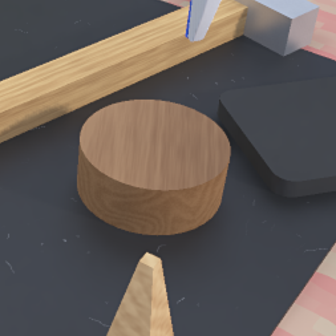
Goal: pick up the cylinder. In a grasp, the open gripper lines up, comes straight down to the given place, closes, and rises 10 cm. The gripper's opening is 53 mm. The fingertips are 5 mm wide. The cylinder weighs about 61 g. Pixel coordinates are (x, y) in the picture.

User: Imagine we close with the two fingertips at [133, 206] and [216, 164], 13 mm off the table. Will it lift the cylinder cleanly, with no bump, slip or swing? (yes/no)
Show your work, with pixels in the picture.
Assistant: Way in: a finger hits the cylinder at [136, 186].
Answer: no
